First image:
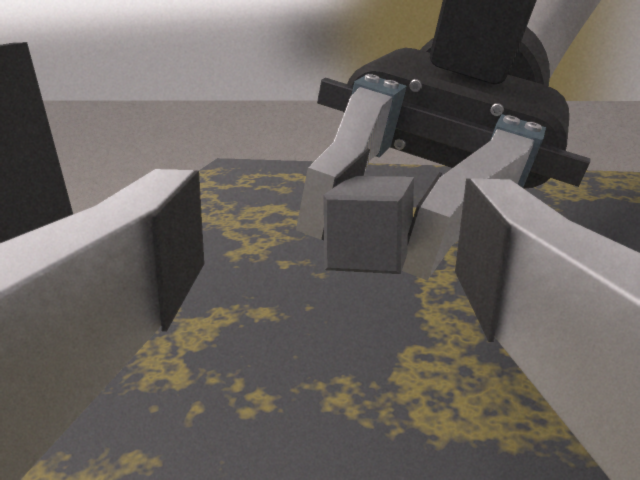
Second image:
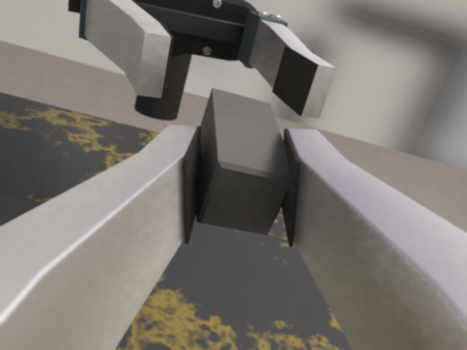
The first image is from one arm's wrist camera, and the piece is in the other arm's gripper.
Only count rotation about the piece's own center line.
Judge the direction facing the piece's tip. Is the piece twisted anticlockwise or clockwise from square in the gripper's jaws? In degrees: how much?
anticlockwise, 17.1°
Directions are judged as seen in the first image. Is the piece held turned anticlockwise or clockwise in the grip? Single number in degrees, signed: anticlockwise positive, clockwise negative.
+17.1
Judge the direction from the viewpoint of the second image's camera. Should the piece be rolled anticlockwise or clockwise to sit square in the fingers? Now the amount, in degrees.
anticlockwise, 17.1°
